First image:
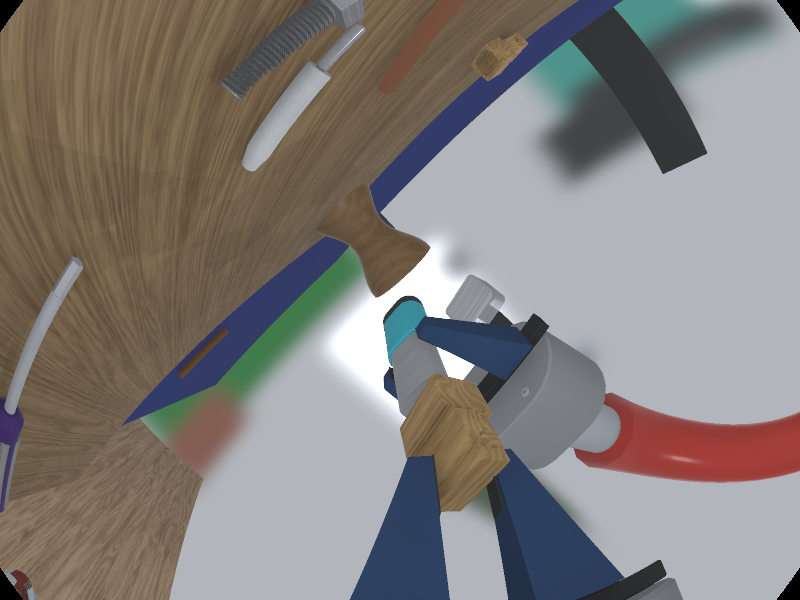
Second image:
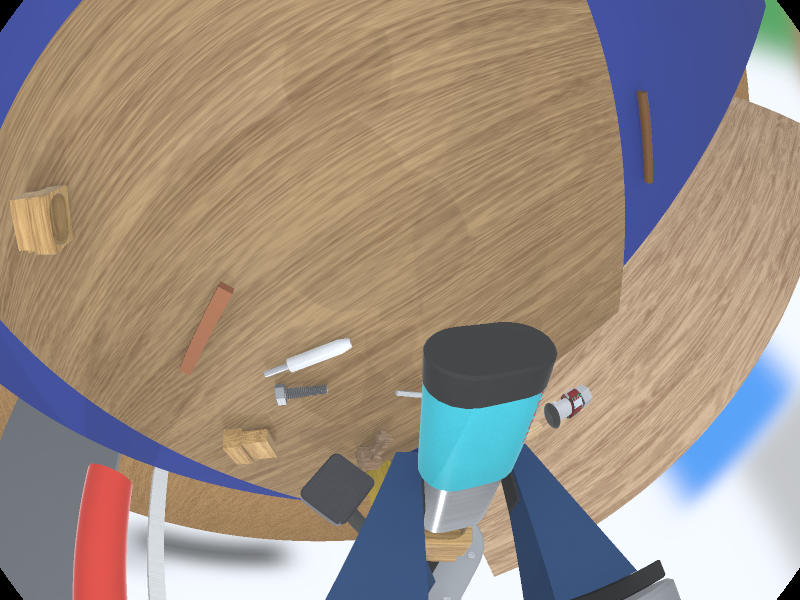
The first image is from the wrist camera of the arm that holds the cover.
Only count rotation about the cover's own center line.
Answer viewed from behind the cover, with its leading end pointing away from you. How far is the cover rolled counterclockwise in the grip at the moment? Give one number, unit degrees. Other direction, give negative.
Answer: -24
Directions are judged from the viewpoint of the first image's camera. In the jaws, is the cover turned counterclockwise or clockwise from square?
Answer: Clockwise
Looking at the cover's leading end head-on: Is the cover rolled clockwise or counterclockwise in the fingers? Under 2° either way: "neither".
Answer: Counterclockwise
